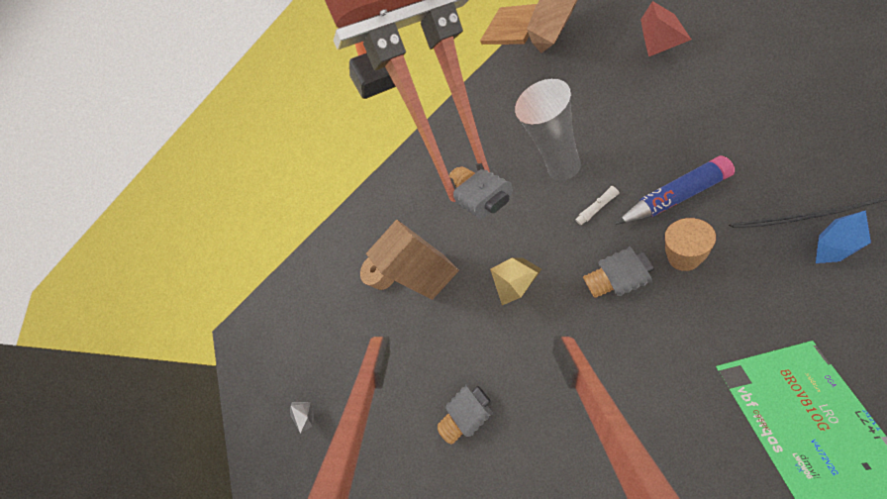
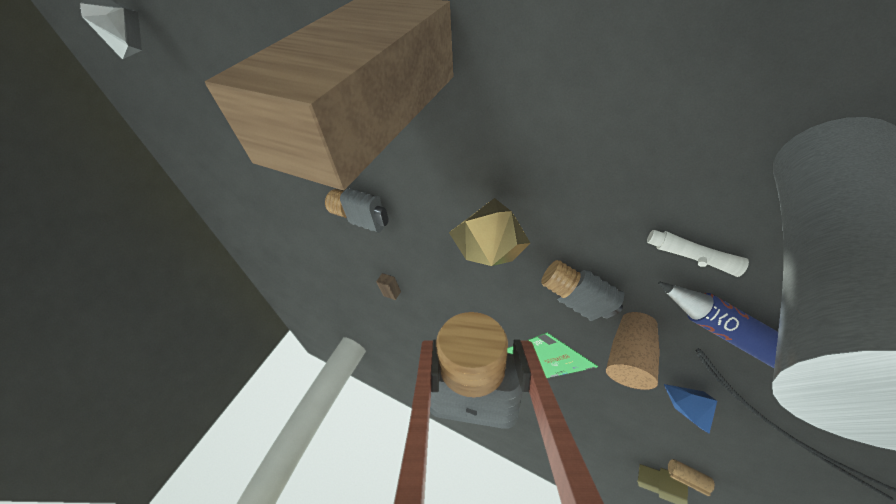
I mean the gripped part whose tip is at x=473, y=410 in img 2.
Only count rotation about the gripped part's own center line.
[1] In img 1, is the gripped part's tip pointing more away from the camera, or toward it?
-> toward
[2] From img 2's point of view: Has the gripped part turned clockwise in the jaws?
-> yes
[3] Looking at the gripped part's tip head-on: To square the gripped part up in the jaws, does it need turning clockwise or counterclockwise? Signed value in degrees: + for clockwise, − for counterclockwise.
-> 10
